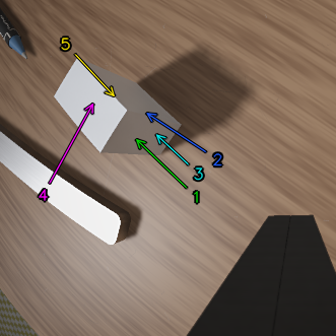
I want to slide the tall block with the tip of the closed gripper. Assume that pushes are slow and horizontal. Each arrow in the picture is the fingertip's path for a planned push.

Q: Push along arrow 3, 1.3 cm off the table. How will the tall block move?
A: It slides along with almost no turn.
